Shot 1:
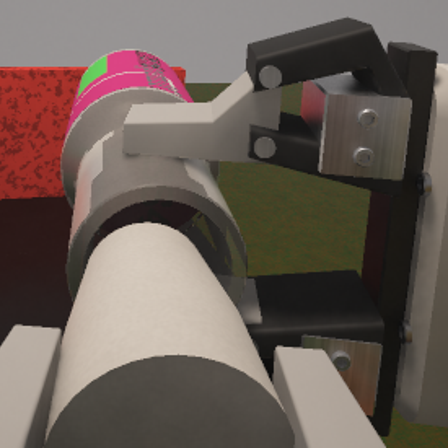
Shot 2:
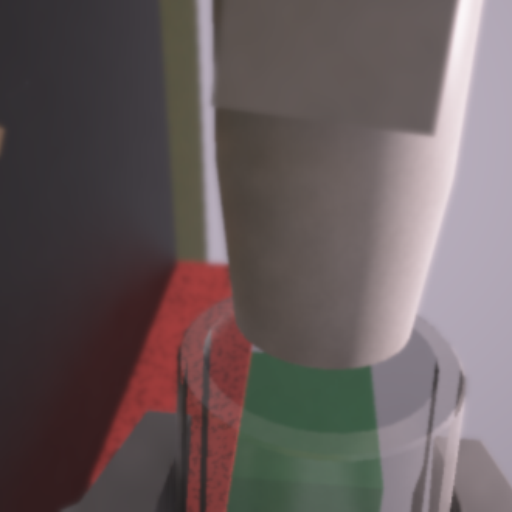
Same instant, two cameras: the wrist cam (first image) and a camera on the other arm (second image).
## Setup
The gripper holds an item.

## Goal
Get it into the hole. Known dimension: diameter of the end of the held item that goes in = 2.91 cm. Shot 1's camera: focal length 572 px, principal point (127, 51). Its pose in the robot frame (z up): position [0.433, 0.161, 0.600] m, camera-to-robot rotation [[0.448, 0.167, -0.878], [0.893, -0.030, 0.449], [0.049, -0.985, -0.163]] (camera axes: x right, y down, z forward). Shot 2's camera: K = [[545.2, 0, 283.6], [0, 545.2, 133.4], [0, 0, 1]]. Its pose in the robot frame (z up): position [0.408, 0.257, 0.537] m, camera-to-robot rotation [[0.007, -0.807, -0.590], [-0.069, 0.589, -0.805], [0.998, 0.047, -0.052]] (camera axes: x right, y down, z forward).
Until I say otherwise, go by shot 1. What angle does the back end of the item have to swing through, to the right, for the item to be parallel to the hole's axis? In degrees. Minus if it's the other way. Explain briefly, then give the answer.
Leading end at (145, 279)
30 mm back along its center line: (160, 395)
If it were straight, that would be at (159, 395)
The difference has a component of 1.0 px to the right
At about 7.14 px/mm, that's 1.0 / 7.14 = 0.1 mm
Its back end leans asin(0.1 / 30) = 0° that way
So: 0

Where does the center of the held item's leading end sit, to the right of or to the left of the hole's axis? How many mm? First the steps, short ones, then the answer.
Leading end at (145, 279), hole at (157, 271)
Gap along the axis ≈ 3.2 mm
Pushed straight in, it lands at (144, 270)
Its miss has a component of 13.4 px to the left
Scale that way ≈ 5.06 px/mm
Offset = 13.4 / 5.06 = 2.6 mm
So: Left, 2.6 mm

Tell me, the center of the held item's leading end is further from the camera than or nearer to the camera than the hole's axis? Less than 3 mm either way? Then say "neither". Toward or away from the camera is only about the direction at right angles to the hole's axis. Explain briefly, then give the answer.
Shot 1: leading end at (145, 279), hole at (157, 271)
Shot 2: leading end at (321, 314), hole at (319, 348)
Let g be the gap along the axis, d the offset away from shot 1's camera, and s the offset to the right in shot 1
s ≈ -2.6 mm
In shot 1 it looks 1.1 mm out along the axis: 0.5 g + 0.87 d + 0.02 s = 1.1
In shot 2 it looks 4.2 mm out along the axis: 0.84 g - 0.13 d - 0.53 s = 4.2
Solving: g = 3.3 mm, d = -0.6 mm
So: neither
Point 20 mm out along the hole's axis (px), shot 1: (168, 335)
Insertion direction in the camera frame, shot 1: [-0.04, -0.15, 0.99]
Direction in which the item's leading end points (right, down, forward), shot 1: [-0.04, -0.15, 0.99]
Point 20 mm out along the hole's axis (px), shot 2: (330, 200)
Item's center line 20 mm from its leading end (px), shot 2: (331, 169)
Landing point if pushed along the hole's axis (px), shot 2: (320, 336)
